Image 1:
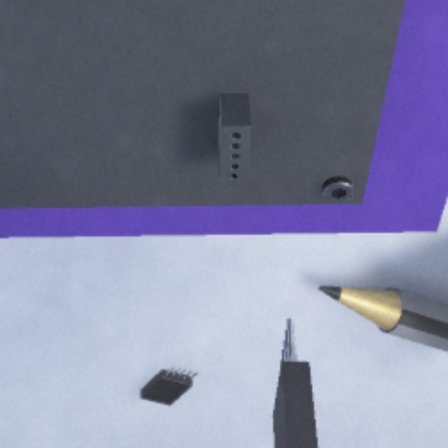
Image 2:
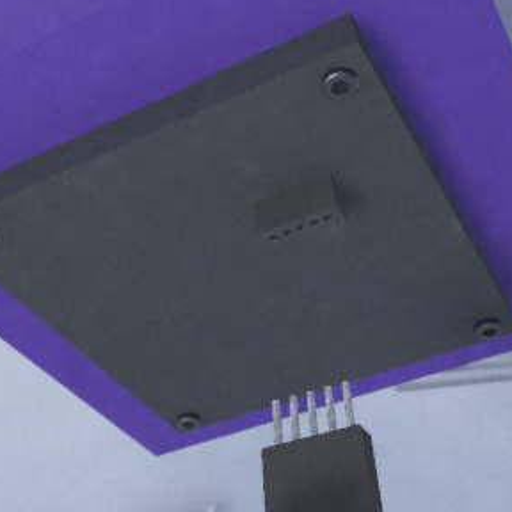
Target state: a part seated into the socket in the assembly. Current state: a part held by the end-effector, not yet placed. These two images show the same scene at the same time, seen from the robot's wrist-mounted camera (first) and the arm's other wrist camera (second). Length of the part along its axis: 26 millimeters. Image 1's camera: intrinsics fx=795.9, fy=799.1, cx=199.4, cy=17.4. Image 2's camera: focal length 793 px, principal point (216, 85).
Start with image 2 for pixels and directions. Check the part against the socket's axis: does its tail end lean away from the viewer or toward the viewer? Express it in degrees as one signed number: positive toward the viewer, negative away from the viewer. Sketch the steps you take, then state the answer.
If it were straight, the part would be seen about 61° from end-on
It's seen about 63° from end-on
Its tail end leans 63 - 61 = 2° away from the viewer, so its tip points toward the viewer
So: -2

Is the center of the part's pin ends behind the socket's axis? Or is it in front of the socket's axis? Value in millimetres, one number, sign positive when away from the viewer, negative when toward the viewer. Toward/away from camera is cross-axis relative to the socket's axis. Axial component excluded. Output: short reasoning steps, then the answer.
Image 2: tip at (310, 392), socket at (301, 228)
Image 1: tip at (286, 341), socket at (235, 157)
Let g be the gap along the axis, d the offset away from image 2's camera, and s the offset to the right in image 2
s ≈ -1.7 mm
In image 2 it looks 21.6 mm out along the axis: 0.76 g + 0.64 d + 0.01 s = 21.6
In image 1 it looks 24.9 mm out along the axis: 0.76 g - 0.28 d + 0.59 s = 24.9
Solving: g = 32.4 mm, d = -4.7 mm
So: -4.7

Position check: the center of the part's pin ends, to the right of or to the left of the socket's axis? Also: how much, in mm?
Left, 1.7 mm
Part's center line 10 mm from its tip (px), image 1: (292, 415)
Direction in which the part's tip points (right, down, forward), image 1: [0.01, -0.61, 0.79]
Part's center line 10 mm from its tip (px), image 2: (318, 469)
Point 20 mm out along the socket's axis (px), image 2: (314, 331)
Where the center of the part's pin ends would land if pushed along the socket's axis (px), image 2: (288, 209)
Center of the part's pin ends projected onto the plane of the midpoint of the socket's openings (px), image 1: (266, 157)
